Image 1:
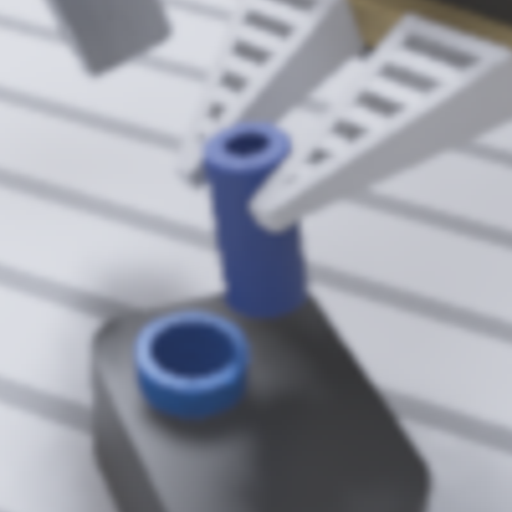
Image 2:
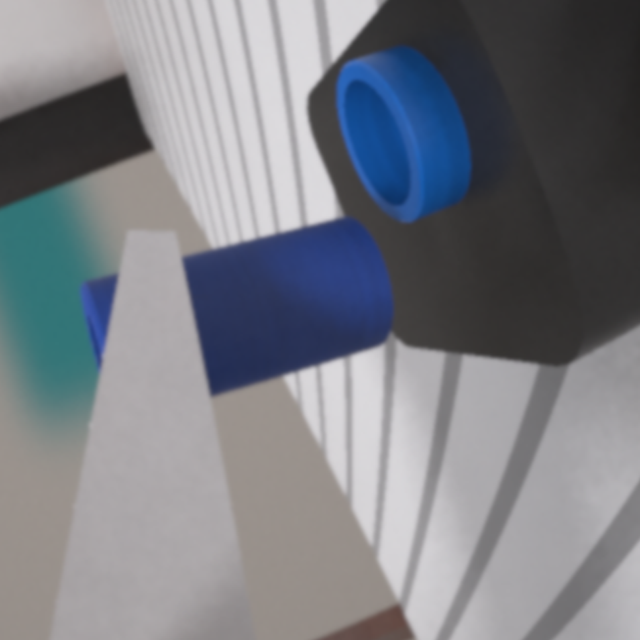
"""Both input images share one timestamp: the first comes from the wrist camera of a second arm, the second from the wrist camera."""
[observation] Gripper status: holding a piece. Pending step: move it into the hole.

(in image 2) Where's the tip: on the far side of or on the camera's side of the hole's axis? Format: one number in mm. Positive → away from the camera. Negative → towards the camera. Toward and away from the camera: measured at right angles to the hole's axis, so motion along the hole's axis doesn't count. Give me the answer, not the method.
-1.0
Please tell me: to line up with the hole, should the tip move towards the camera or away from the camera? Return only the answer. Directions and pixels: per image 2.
away
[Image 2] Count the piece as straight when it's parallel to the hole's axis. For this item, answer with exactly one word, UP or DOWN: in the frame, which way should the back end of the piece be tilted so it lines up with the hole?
DOWN
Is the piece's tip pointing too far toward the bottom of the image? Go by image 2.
Yes
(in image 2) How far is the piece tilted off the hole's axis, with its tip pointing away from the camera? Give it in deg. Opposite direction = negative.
7
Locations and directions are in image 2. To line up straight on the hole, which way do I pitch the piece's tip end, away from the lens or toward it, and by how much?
Toward the lens, 7°
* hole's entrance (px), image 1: [192, 349]
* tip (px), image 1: [266, 290]
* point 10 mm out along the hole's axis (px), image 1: [193, 308]
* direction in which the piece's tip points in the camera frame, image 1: [0.11, 0.84, 0.52]
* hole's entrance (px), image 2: [375, 143]
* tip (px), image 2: [358, 282]
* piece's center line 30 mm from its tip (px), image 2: [114, 348]
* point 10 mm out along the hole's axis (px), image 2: [304, 169]
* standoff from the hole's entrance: 9.0 mm
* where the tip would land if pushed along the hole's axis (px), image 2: [422, 255]
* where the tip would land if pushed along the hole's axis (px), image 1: [264, 327]
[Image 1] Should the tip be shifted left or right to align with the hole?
left
